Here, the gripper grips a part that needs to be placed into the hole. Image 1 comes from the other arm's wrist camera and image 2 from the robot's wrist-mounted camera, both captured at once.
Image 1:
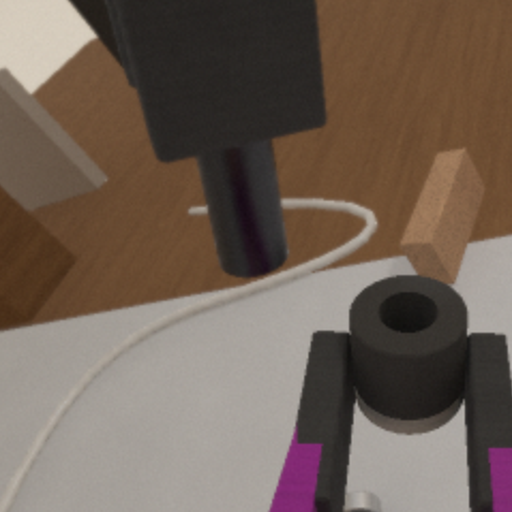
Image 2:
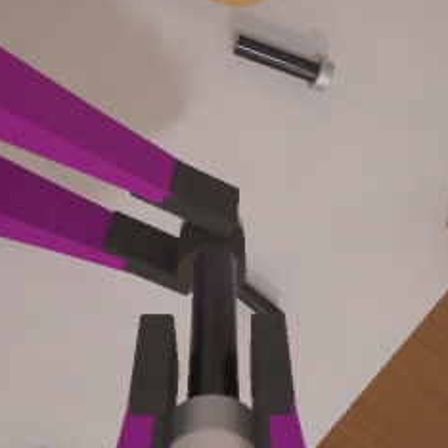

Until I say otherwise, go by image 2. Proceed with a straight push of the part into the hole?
Not yet. Shift the part 0.9 mm left and 27.0 mm to the far side. Then slide it straight in.
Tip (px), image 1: (254, 255)
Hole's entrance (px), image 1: (408, 311)
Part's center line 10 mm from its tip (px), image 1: (244, 204)
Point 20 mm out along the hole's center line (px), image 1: (406, 228)
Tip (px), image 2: (214, 261)
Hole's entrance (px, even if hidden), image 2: (211, 273)
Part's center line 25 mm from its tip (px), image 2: (213, 334)
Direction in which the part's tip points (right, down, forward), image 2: [0.01, -0.60, 0.80]
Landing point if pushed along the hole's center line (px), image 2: (214, 209)
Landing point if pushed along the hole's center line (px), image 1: (271, 352)
